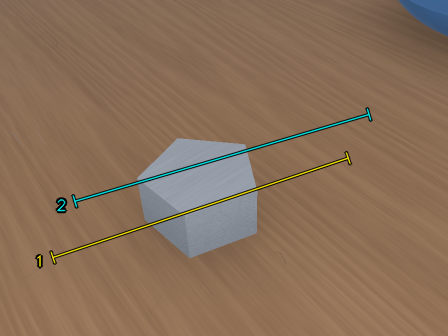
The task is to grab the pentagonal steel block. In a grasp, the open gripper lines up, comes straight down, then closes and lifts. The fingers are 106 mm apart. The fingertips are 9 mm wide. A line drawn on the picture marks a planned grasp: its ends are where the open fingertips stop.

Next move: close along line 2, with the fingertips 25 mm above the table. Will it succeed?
No
